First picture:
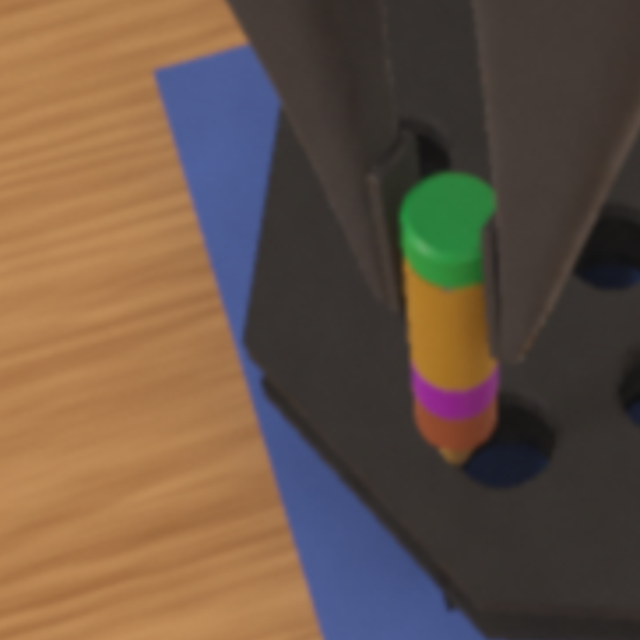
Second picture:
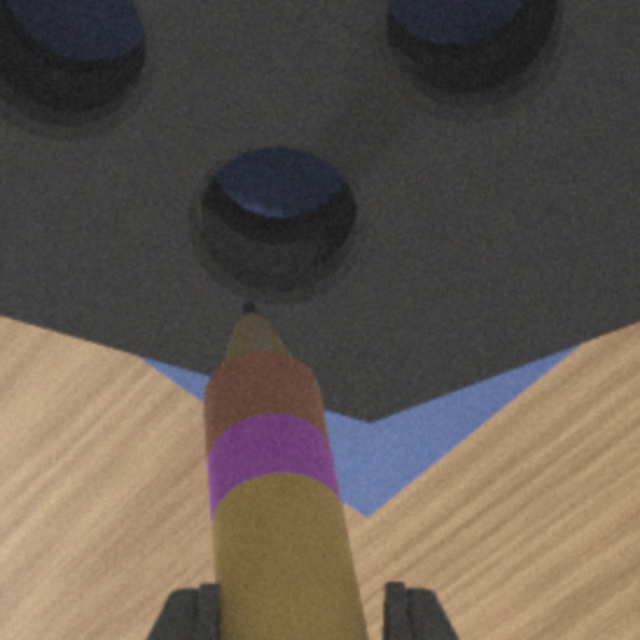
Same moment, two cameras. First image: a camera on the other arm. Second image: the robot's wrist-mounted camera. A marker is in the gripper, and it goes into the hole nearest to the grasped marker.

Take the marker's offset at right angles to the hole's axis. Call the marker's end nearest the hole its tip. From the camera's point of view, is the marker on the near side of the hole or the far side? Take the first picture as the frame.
The near side.

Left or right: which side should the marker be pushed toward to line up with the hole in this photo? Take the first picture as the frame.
right

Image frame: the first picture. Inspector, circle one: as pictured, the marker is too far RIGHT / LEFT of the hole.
Left

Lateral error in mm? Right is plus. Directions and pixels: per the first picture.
-10.6 mm

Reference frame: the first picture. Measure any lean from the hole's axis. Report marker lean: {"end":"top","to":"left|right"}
{"end":"top","to":"right"}

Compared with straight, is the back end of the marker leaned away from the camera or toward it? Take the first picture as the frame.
Toward the camera

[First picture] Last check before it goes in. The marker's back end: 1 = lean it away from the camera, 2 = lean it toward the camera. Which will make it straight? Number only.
1

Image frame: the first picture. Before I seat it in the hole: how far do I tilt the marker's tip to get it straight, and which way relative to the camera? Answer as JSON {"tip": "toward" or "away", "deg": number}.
{"tip": "toward", "deg": 3.4}
